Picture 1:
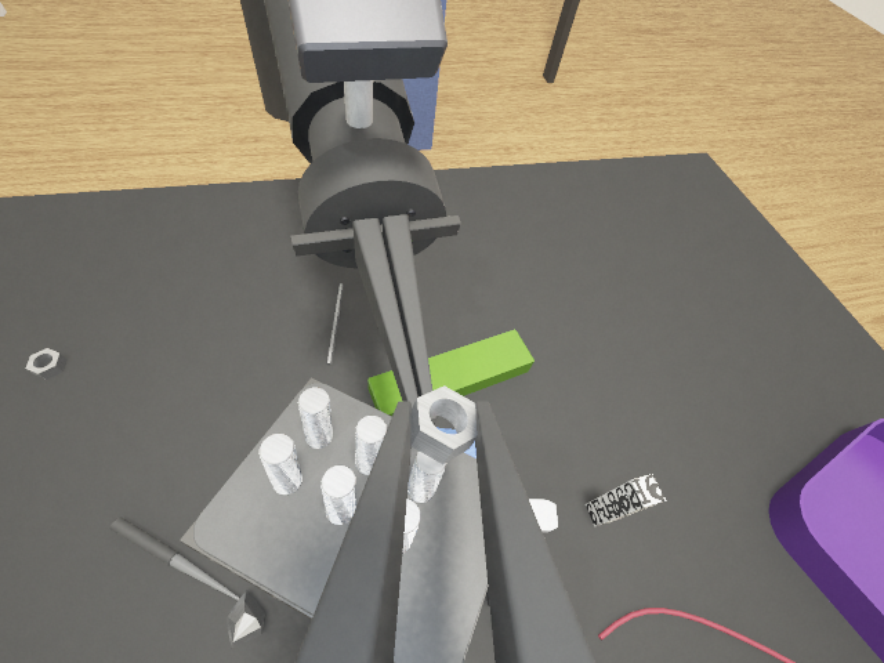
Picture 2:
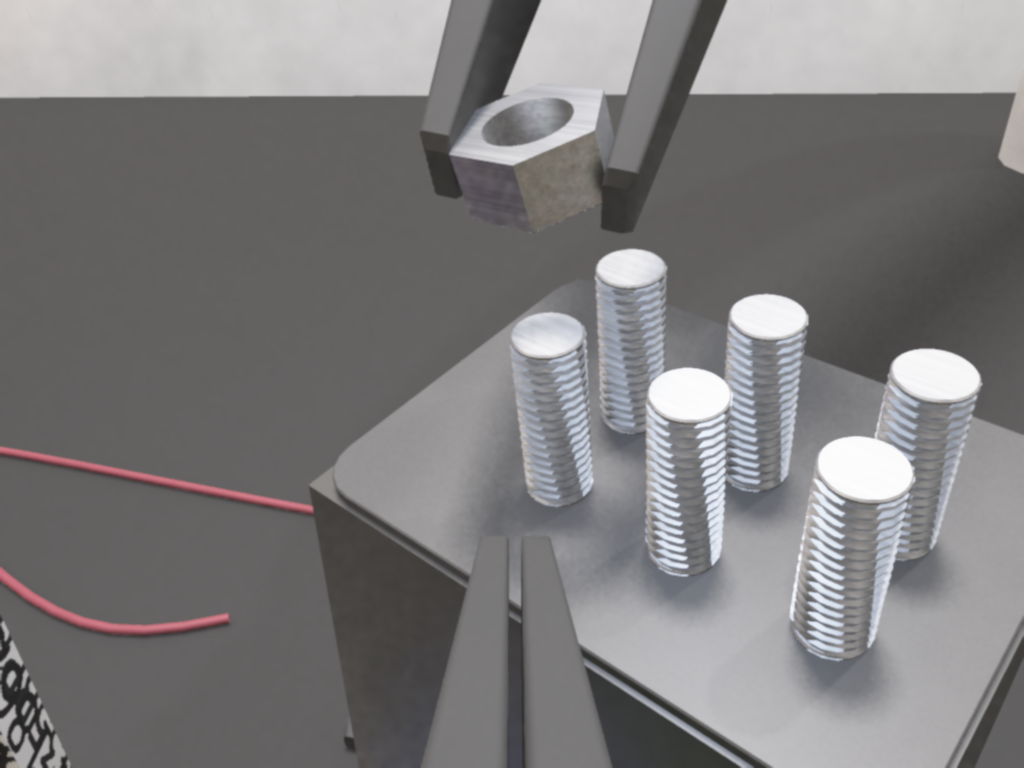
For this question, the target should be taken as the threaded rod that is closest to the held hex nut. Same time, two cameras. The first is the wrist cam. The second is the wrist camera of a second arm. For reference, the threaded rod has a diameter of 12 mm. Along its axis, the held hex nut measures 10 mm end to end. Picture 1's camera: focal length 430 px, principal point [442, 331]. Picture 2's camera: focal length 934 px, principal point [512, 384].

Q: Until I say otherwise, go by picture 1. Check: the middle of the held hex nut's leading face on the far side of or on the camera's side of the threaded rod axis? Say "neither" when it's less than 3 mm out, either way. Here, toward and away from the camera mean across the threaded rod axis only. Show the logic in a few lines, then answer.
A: Picture 1: leading end at [438, 432], threaded rod at [431, 458]
Picture 2: leading end at [545, 188], threaded rod at [547, 333]
Let g be the gap along the axis, d the offset away from picture 1's camera, and s the offset to the right in picture 1
s ≈ -0.8 mm
In picture 1 it looks 8.4 mm out along the axis: 0.4 g + 0.91 d + 0.01 s = 8.4
In picture 2 it looks 19.7 mm out along the axis: 0.81 g - 0.49 d + 0.34 s = 19.7
Solving: g = 23.9 mm, d = -1.3 mm
Answer: neither
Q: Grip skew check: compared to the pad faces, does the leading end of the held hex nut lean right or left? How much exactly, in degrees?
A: Left, 18°
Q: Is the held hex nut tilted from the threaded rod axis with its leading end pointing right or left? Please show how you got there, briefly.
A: Leading end at [438, 432]
10 mm back along its center line: [448, 416]
If it were straight, that would be at [443, 417]
The difference has a component of 4.3 px right
At about 3.29 px/mm, that's 4.3 / 3.29 = 1.3 mm
Its back end leans asin(1.3 / 10) = 7° that way, so its leading end points left
Answer: Left
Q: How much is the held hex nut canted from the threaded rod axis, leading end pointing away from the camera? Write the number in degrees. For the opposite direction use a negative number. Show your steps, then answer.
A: If it were straight, the held hex nut would be seen about 27° from end-on
It's seen about 35° from end-on
Its back end leans 35 - 27 = 8° away from the camera, so its leading end points towards the camera
Answer: -8
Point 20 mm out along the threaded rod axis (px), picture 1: [440, 434]
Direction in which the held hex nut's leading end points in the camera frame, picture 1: [-0.31, 0.66, 0.68]
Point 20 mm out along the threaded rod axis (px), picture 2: [537, 217]
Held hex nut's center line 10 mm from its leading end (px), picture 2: [527, 122]
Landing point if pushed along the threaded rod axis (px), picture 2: [556, 329]
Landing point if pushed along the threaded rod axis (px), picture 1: [428, 461]
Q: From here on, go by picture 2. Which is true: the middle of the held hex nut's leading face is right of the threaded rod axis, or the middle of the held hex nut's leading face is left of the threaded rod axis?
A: Right
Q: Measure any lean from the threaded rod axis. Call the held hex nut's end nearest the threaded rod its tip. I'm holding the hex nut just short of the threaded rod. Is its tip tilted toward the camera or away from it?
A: Away from the camera.
